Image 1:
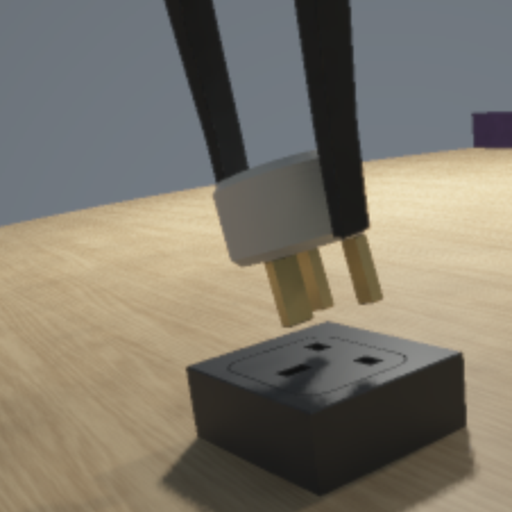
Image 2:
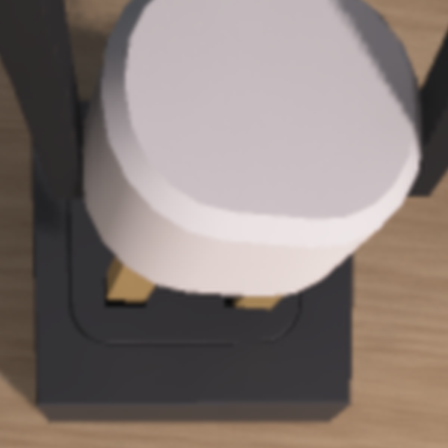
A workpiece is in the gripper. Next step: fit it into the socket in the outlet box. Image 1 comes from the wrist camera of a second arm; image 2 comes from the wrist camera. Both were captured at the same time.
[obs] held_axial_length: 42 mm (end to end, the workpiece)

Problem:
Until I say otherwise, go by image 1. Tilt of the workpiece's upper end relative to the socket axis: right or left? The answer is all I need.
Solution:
left

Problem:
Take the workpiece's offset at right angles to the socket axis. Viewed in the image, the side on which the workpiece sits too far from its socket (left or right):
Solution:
Right

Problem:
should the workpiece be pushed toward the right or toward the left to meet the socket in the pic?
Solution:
toward the left

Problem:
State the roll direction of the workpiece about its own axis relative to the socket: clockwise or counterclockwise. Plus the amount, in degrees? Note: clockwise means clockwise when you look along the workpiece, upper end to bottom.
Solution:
0 degrees

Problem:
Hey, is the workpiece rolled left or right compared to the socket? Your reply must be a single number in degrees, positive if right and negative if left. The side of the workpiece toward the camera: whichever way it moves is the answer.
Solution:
0

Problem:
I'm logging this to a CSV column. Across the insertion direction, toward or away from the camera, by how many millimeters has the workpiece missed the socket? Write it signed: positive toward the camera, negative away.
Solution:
-2.4

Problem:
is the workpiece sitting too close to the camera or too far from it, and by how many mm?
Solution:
too far from the camera, 2.4 mm

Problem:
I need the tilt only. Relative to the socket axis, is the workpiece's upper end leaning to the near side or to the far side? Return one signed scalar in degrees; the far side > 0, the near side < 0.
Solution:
9

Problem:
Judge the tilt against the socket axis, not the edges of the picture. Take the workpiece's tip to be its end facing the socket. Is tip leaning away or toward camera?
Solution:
toward
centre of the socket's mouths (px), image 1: (315, 362)
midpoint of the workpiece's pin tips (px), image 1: (320, 315)
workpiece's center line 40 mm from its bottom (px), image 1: (280, 173)
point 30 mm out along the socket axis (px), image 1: (303, 254)
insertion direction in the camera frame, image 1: [0.08, 0.95, 0.32]
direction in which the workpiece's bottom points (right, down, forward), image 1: [0.26, 0.95, 0.19]
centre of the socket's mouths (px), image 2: (185, 237)
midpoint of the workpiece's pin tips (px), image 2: (189, 234)
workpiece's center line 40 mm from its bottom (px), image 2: (269, 108)
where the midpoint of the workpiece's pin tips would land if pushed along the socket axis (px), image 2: (186, 258)
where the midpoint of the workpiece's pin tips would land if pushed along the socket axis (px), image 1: (324, 359)

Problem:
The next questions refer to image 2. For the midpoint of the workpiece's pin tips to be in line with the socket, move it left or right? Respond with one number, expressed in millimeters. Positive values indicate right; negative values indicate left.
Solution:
-0.7

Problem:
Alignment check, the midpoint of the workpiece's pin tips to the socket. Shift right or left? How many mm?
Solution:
left, 0.7 mm

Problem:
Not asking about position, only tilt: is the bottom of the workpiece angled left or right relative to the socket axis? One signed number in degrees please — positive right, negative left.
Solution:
-12

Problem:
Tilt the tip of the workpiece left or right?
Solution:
Right
